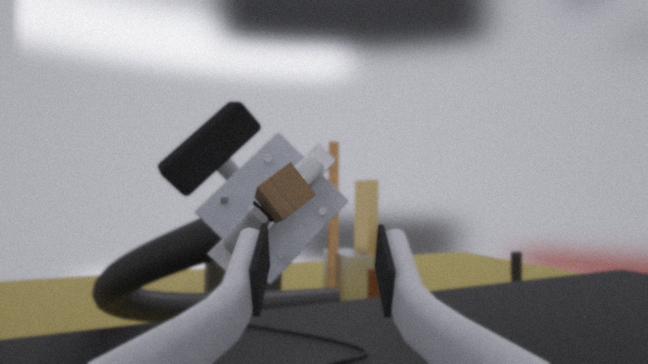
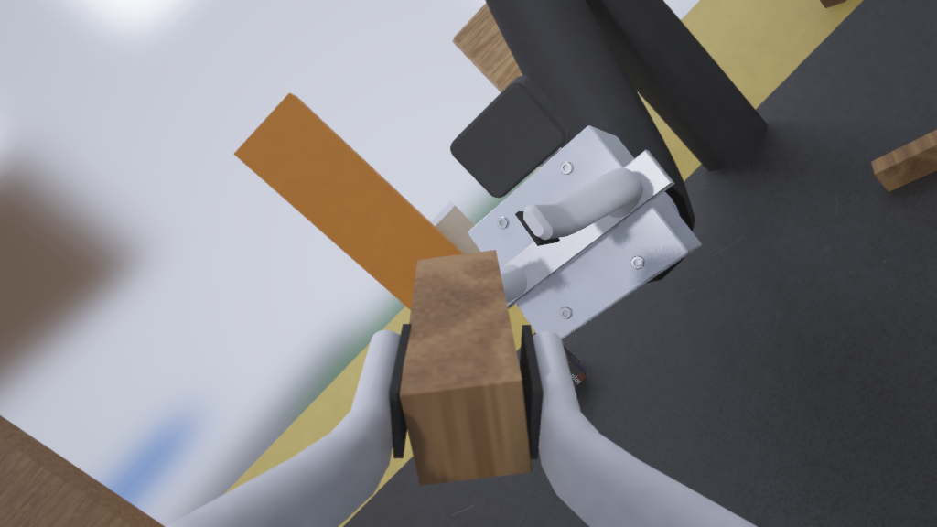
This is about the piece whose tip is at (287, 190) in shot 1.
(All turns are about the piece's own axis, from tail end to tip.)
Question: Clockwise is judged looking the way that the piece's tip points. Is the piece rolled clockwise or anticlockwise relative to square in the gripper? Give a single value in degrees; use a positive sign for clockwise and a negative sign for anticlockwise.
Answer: -8
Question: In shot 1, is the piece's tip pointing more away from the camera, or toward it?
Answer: toward
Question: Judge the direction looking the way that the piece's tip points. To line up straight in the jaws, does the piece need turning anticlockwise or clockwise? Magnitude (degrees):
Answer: clockwise, 8°
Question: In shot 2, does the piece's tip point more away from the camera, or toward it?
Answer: away
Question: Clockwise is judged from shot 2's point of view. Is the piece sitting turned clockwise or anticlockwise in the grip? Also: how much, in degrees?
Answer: anticlockwise, 8°
